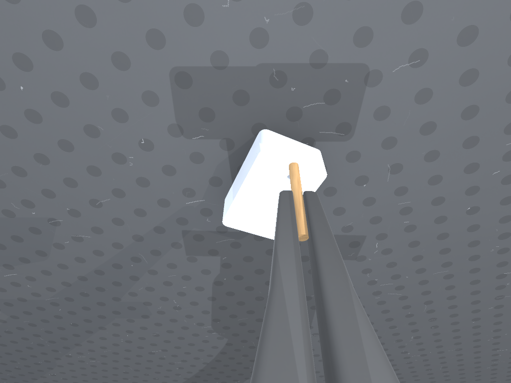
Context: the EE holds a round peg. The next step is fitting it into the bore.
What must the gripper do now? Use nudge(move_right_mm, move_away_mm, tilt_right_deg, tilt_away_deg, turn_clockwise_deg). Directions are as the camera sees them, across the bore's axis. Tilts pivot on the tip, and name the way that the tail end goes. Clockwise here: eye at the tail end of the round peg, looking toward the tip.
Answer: nudge(-1.5, 10.7, 1, -5, 0)

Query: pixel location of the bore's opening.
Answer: (292, 178)

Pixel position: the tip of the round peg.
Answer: (293, 165)

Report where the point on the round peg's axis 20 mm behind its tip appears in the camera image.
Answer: (297, 199)

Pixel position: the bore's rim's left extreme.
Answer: (286, 179)

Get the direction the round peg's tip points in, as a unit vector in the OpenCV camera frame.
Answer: [0.00, -0.74, 0.68]

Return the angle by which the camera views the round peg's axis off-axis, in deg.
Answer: 43°

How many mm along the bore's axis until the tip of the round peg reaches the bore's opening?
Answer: 4.2 mm

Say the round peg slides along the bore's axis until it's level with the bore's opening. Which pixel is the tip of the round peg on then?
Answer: (292, 160)
